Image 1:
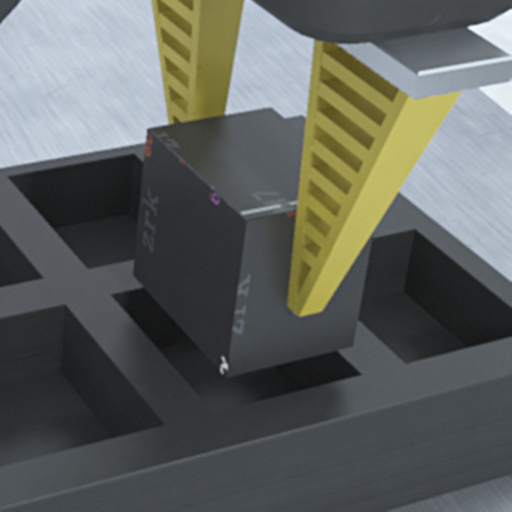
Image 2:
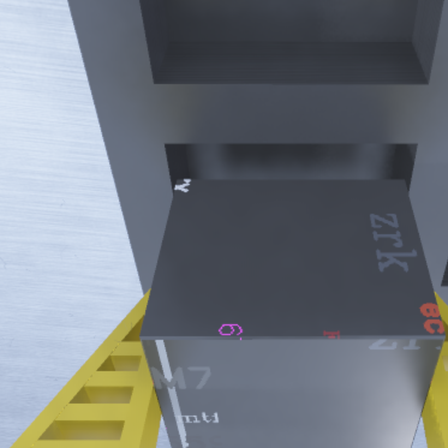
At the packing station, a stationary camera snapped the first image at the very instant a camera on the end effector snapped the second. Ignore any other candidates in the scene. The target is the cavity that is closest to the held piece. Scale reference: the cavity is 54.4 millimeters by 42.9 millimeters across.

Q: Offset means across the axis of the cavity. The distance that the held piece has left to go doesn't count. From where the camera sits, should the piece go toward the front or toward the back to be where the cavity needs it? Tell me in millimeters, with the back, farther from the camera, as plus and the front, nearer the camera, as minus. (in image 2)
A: -1 mm

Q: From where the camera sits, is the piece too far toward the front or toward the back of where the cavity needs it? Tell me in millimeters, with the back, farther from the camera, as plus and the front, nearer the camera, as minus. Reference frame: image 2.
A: +1 mm

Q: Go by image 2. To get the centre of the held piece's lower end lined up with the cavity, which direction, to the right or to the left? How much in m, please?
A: 0.000 m

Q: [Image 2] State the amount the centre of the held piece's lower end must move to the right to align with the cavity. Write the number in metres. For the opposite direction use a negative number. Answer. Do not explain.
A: 0.000

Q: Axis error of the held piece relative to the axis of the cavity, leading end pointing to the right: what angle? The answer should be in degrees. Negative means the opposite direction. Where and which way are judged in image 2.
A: 0

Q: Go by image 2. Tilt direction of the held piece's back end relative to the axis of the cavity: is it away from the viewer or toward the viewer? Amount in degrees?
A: 0 degrees
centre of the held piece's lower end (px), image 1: (239, 311)
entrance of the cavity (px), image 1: (232, 333)
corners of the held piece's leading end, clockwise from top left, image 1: (132, 276), (251, 251), (352, 347), (226, 378)
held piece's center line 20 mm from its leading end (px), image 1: (248, 244)
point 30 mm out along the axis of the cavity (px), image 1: (245, 233)
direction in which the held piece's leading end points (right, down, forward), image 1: [-0.06, 0.88, 0.48]
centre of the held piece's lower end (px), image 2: (290, 244)
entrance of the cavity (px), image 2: (290, 222)
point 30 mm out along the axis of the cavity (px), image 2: (291, 314)
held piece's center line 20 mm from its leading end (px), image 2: (291, 306)
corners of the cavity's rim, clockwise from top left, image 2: (164, 143), (417, 143), (391, 286), (188, 286)
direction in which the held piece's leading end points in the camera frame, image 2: [-0.01, -0.71, 0.71]
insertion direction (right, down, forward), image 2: [-0.01, -0.71, 0.71]
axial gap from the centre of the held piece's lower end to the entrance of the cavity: 0.007 m
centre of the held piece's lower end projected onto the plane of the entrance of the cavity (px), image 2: (290, 227)
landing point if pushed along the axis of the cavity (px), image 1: (236, 332)
